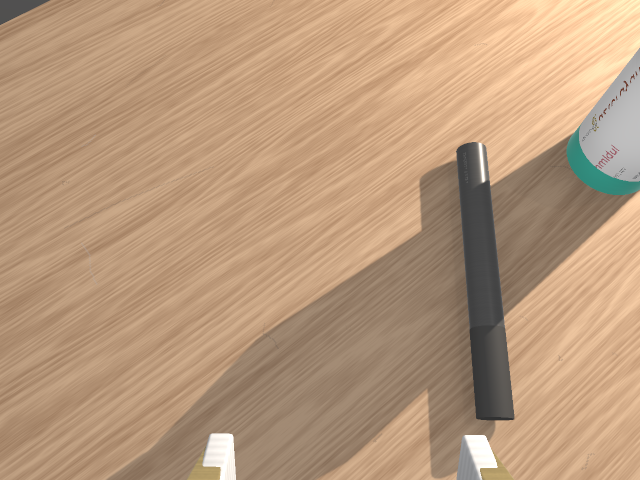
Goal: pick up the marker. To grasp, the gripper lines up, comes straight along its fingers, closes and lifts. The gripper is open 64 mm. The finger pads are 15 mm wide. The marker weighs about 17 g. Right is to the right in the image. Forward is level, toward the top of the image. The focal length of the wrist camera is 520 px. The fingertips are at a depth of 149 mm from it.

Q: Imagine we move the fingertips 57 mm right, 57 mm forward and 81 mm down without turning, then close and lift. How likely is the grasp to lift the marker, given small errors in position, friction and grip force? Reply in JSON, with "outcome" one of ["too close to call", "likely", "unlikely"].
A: {"outcome": "likely"}

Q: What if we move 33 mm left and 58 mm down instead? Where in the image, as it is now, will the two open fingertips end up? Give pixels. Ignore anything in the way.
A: [172, 459] and [337, 460]

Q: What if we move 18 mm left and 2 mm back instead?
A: [170, 465] and [395, 467]

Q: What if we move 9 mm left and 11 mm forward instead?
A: [205, 417] and [423, 419]
